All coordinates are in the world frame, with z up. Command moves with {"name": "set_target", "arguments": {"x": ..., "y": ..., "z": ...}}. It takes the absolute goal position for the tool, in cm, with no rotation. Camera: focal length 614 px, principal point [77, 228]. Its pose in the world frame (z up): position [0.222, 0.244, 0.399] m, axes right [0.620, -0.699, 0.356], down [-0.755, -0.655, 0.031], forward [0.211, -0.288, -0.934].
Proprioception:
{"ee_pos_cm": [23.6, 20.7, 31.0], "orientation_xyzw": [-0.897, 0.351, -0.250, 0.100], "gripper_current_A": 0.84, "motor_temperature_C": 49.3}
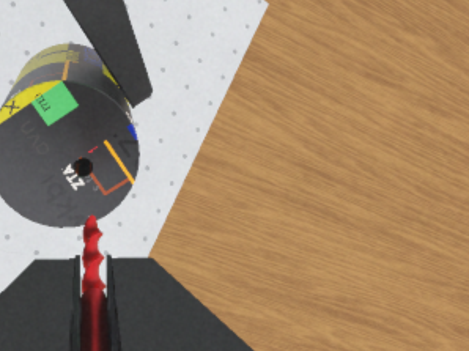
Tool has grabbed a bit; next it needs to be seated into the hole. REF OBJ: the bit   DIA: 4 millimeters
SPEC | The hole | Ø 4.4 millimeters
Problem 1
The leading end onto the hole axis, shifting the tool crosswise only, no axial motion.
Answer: {"name": "set_target", "arguments": {"x": 23.8, "y": 21.2, "z": 31.1}}
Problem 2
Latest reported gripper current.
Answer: 0.84 A
